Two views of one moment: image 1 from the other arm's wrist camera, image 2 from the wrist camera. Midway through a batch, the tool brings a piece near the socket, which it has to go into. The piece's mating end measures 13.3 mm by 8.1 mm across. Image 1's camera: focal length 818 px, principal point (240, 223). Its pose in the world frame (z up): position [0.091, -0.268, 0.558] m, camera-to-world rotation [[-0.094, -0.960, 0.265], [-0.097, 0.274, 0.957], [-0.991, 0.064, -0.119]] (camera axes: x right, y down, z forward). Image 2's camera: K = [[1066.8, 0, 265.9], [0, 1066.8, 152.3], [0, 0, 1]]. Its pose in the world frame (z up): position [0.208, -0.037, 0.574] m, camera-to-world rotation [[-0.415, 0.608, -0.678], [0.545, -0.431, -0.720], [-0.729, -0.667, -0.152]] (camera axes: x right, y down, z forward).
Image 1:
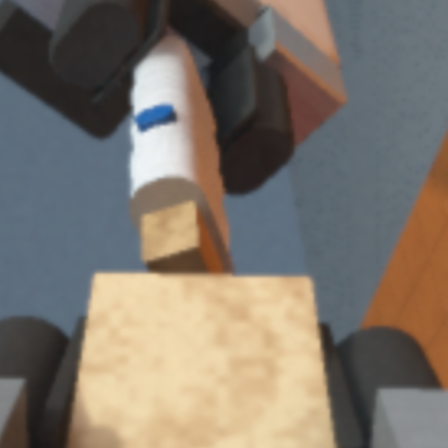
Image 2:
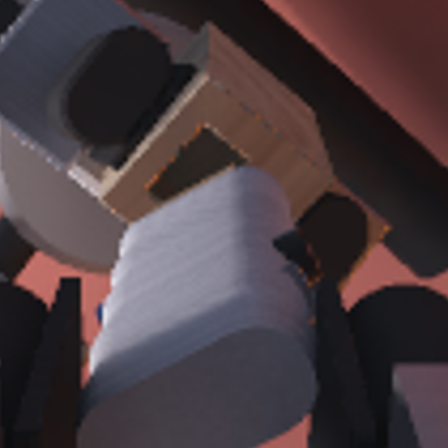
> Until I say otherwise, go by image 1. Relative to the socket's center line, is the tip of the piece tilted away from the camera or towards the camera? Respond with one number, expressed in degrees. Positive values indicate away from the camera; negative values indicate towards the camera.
-3.1

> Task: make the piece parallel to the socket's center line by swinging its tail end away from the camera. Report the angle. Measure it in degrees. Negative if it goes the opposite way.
-3.1

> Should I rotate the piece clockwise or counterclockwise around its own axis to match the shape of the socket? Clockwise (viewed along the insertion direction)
Counterclockwise

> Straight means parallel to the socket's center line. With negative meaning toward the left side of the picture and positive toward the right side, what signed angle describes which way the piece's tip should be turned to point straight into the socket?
-3.3°

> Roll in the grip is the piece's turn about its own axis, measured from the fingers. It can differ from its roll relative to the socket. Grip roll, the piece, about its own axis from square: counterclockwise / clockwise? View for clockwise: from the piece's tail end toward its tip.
Counterclockwise

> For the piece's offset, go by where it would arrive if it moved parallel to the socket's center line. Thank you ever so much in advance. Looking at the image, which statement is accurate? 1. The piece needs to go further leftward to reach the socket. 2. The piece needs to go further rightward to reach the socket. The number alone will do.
1
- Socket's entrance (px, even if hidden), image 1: (170, 346)
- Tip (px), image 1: (186, 287)
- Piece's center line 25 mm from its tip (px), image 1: (180, 188)
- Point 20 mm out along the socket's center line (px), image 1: (175, 245)
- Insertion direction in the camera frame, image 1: [0.03, 0.63, -0.78]
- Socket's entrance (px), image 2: (196, 175)
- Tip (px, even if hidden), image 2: (206, 209)
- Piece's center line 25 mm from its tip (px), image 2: (203, 269)
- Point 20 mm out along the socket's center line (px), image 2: (195, 225)
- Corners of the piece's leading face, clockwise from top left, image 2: (154, 207), (231, 165), (258, 210), (181, 252)
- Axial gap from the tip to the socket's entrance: 11.2 mm
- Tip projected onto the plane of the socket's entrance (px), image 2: (206, 182)
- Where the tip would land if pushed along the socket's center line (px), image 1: (184, 347)

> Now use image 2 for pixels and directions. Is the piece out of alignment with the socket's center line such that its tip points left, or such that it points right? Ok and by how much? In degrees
0.7 degrees right
